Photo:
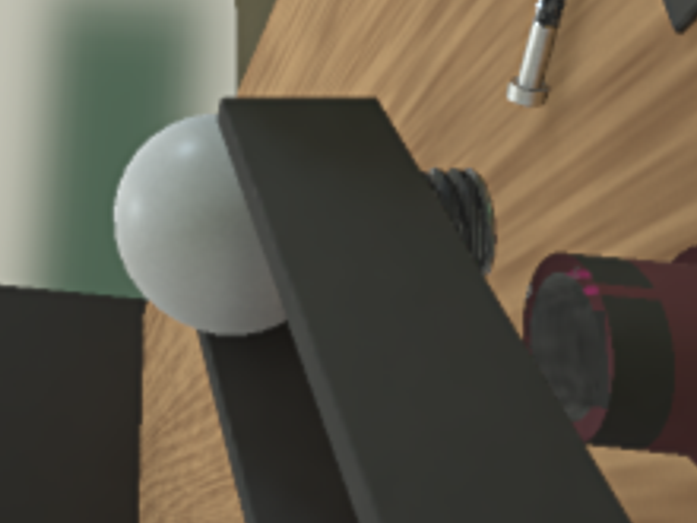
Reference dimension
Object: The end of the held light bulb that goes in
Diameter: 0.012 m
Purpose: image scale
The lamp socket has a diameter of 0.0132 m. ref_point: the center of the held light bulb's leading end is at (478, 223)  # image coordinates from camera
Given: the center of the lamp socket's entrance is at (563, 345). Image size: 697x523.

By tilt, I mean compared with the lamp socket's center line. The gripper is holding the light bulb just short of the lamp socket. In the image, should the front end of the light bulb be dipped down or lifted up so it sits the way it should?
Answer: down
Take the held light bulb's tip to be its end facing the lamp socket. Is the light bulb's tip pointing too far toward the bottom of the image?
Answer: No
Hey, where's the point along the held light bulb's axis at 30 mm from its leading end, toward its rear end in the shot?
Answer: (189, 221)
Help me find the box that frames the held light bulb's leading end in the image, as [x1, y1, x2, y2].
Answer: [461, 168, 497, 278]
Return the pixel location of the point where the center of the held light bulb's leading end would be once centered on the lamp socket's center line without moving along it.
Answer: (530, 342)
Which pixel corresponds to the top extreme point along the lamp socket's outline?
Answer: (560, 272)
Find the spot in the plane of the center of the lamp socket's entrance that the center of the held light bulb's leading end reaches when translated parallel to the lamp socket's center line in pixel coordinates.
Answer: (506, 225)
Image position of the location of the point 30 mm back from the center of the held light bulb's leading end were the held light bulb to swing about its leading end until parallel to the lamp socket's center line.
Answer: (191, 197)
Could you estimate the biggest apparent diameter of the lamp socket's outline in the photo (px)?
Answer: 150 px
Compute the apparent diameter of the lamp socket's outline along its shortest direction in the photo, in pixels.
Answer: 69 px
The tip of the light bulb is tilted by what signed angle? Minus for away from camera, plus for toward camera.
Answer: +5°
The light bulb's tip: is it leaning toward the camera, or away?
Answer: toward
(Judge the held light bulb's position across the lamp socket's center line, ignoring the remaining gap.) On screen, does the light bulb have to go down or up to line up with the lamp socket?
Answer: Down
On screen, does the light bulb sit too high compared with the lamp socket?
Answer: Yes
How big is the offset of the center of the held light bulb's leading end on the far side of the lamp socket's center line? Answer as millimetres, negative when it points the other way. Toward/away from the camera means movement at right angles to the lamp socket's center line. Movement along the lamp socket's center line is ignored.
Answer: +11.4
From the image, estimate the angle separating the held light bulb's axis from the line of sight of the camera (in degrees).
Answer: 73 deg
